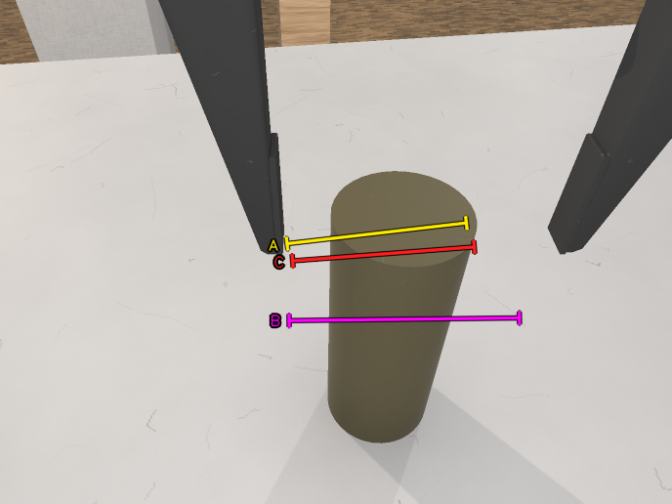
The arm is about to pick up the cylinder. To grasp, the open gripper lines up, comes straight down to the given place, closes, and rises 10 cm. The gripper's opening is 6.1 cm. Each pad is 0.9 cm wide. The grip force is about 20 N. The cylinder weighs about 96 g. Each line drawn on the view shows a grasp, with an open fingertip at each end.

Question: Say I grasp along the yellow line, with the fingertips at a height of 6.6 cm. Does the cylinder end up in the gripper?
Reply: No
